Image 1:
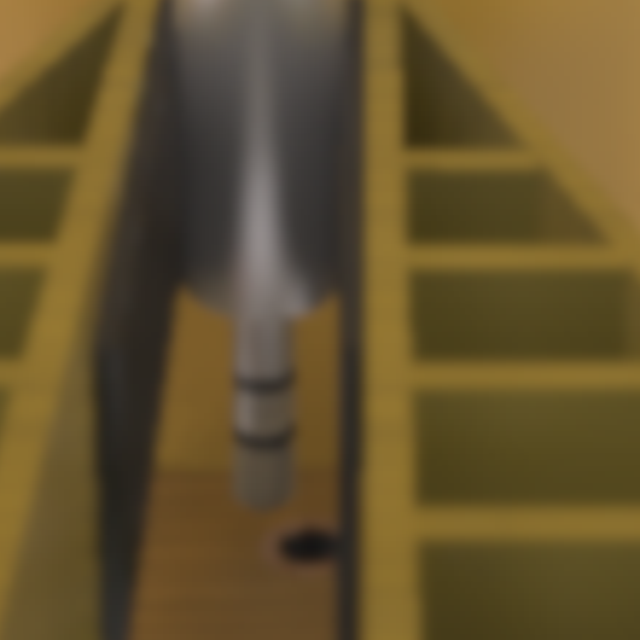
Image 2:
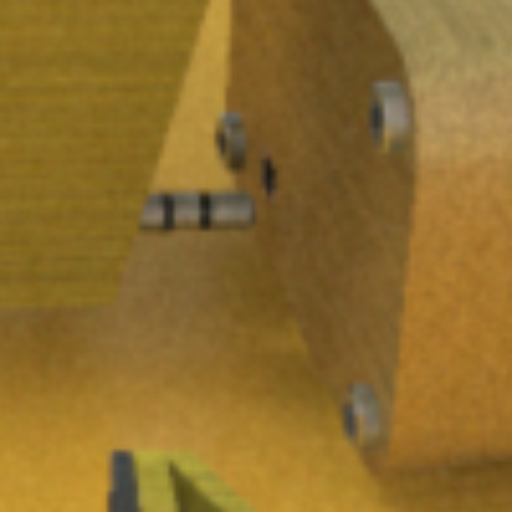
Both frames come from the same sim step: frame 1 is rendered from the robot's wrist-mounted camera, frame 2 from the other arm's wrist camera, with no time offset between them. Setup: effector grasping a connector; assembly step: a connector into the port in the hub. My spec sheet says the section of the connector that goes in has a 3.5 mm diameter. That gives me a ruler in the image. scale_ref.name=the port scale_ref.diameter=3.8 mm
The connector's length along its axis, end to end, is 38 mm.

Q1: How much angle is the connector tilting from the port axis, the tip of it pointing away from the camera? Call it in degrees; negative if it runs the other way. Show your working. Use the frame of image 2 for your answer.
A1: If it were straight, the connector would be seen about 77° from end-on
It's seen about 77° from end-on
Its back end leans 77 - 77 = 0°
Answer: 0
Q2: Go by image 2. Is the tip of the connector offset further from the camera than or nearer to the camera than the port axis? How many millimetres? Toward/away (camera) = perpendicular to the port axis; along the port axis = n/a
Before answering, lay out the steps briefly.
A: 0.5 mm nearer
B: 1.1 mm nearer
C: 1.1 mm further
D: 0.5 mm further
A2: Image 2: tip at x=252, y=210, port at x=268, y=177
Image 1: tip at x=265, y=497, port at x=311, y=546
Let g be the gap along the axis, d the offset away from image 2's camera, and s the offset downward in image 2
s ≈ 2.9 mm
In image 2 it looks 1.7 mm out along the axis: 0.97 g + 0.24 d = 1.7
In image 1 it looks -2.4 mm across the axis (right is positive): 0.87 d - 0.49 s = -2.4
Solving: g = 2.0 mm, d = -1.1 mm
Answer: B
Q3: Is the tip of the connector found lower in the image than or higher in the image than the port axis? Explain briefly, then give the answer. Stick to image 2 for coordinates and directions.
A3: Tip at x=252, y=210, port at x=268, y=177
Gap along the axis ≈ 2.0 mm
Pushed straight in, it lands at x=274, y=208
Its miss has a component of 31.6 px toward the bottom of the picture
Scale that way ≈ 10.92 px/mm
Offset = 31.6 / 10.92 = 2.9 mm
Answer: lower
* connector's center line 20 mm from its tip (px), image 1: x=262, y=176
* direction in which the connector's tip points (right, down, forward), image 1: [-0.01, 0.94, 0.33]
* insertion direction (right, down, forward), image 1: [0.03, 0.96, 0.29]
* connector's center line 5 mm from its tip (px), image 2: x=199, y=211
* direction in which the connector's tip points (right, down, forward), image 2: [0.99, -0.03, 0.14]
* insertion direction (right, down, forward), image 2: [0.98, -0.09, 0.15]
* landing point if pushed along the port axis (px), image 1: x=266, y=529
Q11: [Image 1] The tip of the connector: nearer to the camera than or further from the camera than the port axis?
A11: further
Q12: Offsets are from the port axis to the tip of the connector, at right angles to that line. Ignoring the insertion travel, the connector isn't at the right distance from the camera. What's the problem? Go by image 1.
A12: It's too far from the camera.
